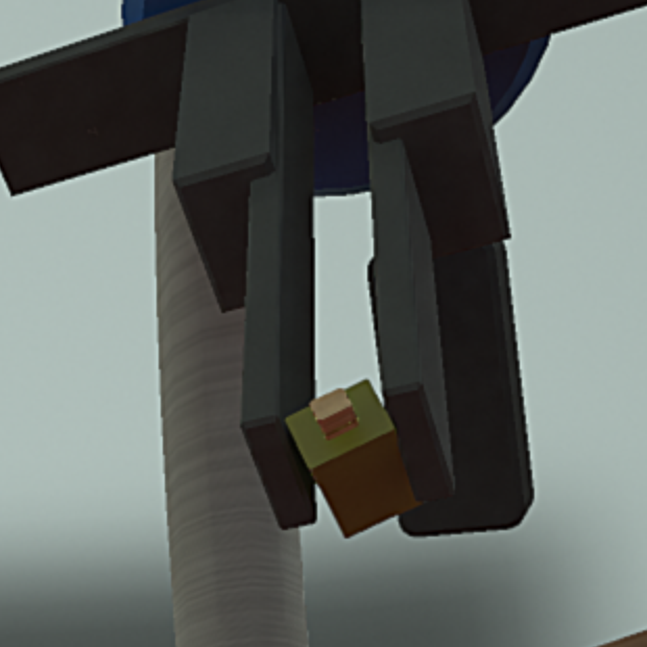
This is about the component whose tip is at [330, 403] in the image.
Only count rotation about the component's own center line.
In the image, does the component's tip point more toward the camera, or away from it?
Toward
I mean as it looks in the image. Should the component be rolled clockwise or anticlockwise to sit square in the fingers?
Clockwise
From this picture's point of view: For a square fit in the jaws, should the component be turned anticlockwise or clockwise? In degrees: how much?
Clockwise, 16°
